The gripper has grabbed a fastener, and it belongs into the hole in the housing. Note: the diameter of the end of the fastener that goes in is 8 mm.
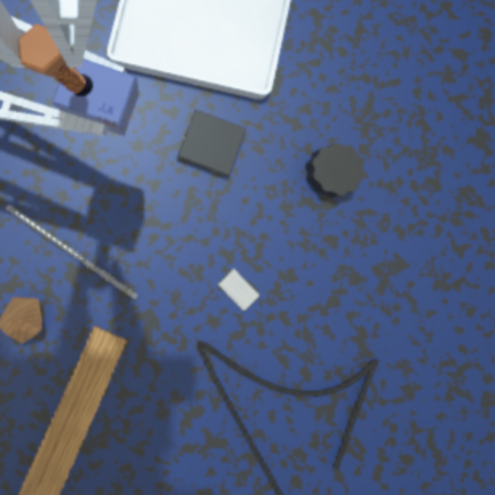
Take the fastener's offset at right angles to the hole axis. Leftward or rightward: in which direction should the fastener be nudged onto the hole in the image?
Rightward
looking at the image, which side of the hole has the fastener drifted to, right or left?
left
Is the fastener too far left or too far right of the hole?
left
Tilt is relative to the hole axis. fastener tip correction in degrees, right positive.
-3
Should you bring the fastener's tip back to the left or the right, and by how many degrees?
The left, 3°
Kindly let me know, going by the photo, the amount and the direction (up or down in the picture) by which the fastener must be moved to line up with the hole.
Up, 1.2 mm
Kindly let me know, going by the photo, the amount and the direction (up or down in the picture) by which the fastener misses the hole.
Down, 1.2 mm
